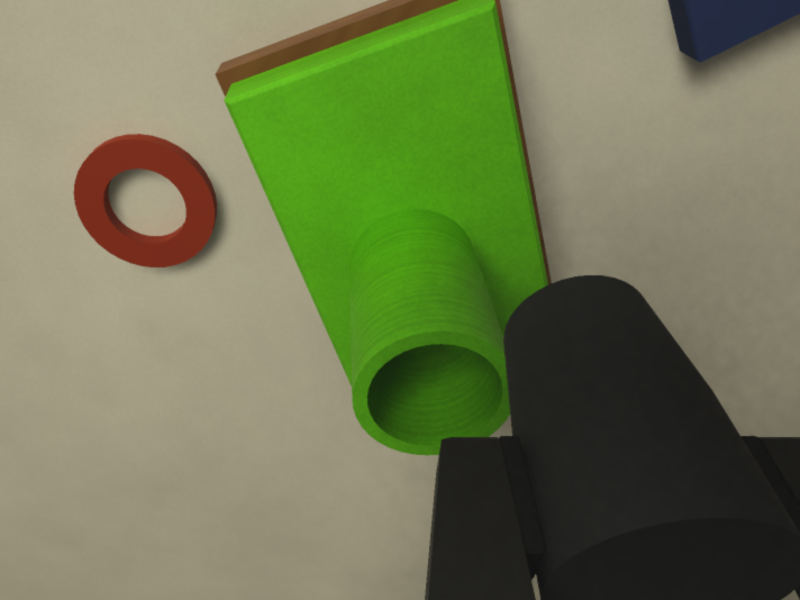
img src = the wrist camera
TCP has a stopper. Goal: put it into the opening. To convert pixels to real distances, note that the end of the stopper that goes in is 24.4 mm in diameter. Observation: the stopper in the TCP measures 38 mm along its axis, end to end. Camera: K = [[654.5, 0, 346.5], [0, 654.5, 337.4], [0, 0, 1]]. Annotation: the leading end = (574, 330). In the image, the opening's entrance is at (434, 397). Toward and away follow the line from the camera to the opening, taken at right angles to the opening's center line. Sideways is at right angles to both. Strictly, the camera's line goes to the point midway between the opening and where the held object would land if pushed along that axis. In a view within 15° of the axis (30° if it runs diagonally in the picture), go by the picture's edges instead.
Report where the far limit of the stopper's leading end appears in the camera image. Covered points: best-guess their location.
(583, 376)
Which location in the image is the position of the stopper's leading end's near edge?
(565, 278)
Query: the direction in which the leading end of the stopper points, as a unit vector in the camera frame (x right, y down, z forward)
[0.00, -0.68, 0.73]
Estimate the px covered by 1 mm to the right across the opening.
5.5
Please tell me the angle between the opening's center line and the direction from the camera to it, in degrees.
42°
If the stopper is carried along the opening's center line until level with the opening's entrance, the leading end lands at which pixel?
(551, 282)
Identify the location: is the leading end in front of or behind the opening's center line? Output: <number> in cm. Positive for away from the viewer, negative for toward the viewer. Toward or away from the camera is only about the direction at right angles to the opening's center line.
-1.72
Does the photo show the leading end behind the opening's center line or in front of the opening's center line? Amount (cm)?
in front, 1.72 cm
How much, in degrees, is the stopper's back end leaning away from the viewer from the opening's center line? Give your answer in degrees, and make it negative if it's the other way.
6
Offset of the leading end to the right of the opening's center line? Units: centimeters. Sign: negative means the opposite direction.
2.42
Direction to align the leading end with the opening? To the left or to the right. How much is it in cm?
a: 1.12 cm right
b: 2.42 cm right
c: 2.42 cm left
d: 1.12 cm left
c
